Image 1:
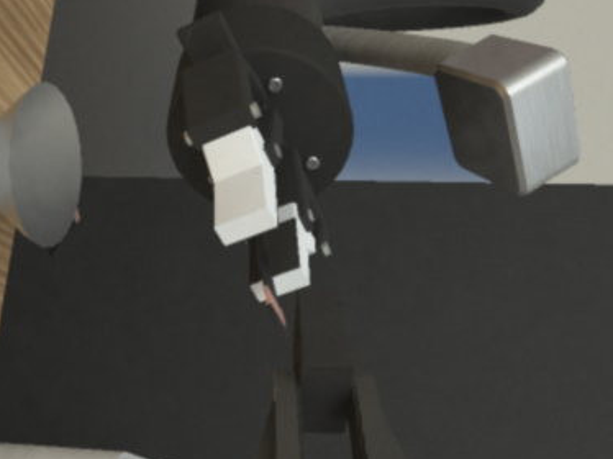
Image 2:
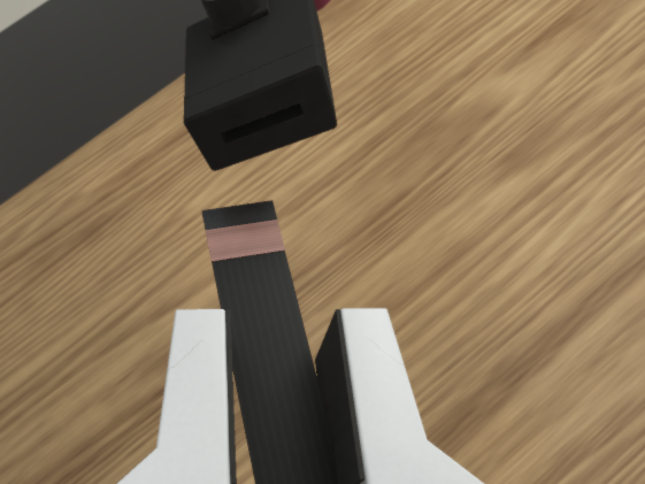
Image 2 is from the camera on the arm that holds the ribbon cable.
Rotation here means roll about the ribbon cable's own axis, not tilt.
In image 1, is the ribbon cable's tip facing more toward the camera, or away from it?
Toward

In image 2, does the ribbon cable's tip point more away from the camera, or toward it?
Away

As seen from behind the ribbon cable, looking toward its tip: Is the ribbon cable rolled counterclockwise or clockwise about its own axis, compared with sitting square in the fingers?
Counterclockwise
